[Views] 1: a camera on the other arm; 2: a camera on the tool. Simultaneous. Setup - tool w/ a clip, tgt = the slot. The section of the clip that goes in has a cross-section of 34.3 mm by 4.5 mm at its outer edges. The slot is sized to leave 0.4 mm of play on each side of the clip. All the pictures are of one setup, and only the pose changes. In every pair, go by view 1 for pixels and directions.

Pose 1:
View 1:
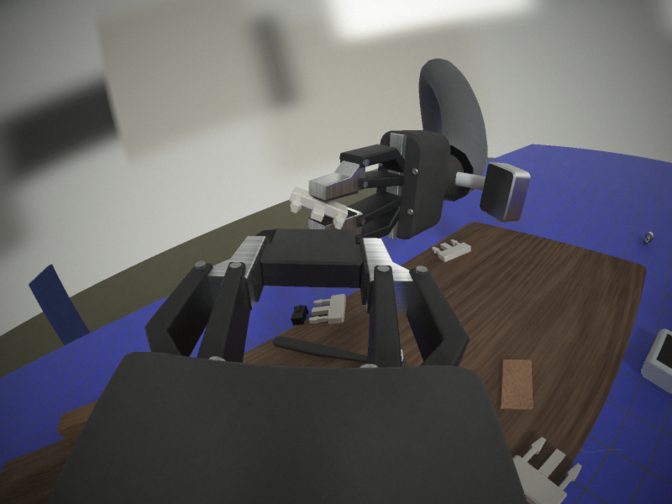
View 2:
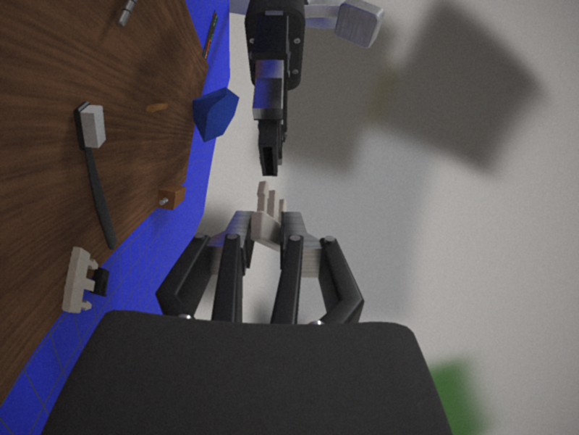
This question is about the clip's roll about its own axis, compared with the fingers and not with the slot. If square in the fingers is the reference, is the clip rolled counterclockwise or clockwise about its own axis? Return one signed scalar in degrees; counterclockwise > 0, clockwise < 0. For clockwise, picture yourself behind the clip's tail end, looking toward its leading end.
21
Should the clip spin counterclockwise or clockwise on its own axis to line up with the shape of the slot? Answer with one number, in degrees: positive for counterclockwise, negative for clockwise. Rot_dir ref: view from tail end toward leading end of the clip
-21
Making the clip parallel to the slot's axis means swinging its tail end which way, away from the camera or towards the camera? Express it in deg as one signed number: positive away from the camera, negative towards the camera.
-1
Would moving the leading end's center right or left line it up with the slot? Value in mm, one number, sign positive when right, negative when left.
0.6
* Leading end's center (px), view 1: x=317, y=217
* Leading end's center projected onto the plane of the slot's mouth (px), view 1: x=315, y=231

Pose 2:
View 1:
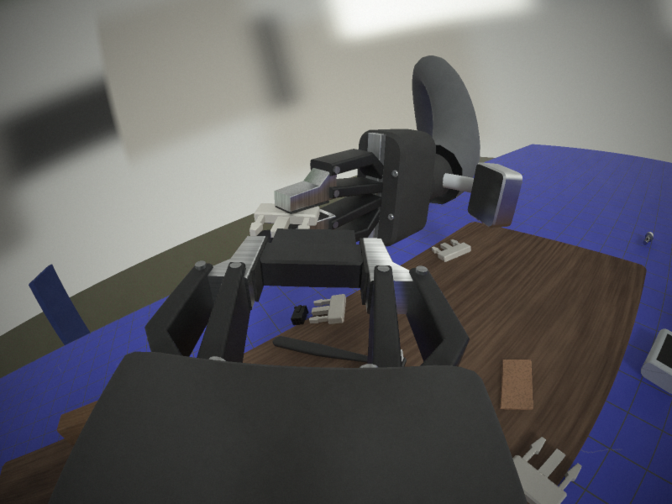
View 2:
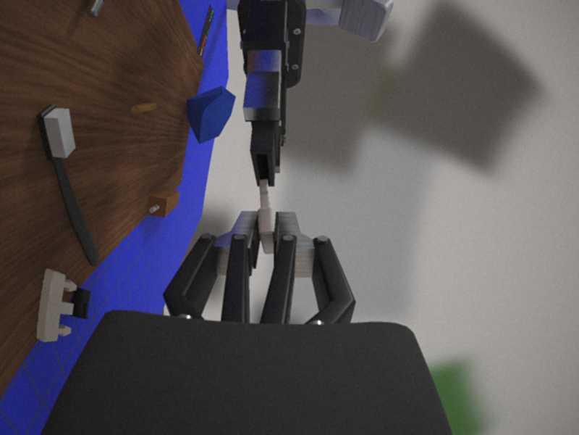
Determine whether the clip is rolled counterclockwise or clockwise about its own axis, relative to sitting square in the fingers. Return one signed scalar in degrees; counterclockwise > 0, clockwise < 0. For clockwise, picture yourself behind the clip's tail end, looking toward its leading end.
0
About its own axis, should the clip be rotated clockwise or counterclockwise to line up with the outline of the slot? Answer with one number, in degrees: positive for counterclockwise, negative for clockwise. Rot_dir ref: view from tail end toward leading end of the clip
0
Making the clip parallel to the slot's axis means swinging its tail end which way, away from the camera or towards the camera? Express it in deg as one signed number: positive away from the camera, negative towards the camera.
7
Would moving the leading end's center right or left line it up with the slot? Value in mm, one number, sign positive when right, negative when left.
20.5
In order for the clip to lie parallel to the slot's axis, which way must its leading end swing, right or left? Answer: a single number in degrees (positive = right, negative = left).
4
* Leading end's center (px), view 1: x=276, y=234
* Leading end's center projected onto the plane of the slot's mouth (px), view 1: x=275, y=237
